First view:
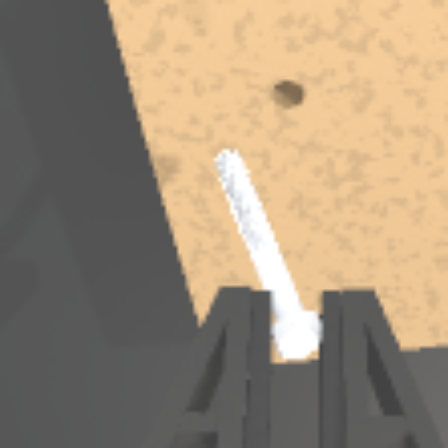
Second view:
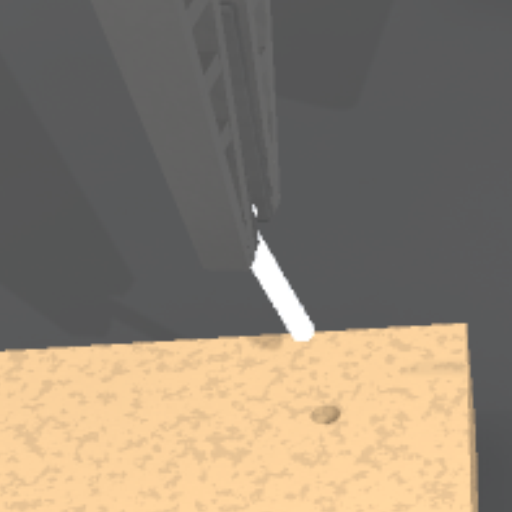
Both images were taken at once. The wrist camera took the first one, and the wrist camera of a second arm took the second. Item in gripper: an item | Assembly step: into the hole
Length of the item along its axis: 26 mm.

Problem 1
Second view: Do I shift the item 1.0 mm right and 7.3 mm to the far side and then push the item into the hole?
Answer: No. That move goes the wrong way. Tilt the item's tail end 13° right and 16° to the far side, pivoting on its tip. Shift the item 1.0 mm right and 7.3 mm to the near side. Then push it straight in.
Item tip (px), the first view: (227, 159)
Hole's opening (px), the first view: (287, 94)
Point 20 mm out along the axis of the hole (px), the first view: (284, 207)
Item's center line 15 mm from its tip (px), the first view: (267, 259)
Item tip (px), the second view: (303, 332)
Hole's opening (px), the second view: (325, 414)
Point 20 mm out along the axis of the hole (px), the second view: (304, 288)
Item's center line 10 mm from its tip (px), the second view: (276, 287)
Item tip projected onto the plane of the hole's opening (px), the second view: (312, 381)
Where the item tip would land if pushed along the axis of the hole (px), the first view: (231, 116)
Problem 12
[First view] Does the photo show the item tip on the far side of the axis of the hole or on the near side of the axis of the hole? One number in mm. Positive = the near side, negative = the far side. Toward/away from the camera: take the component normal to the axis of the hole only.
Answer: -3.6
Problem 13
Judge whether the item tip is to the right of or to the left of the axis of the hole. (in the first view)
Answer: Left
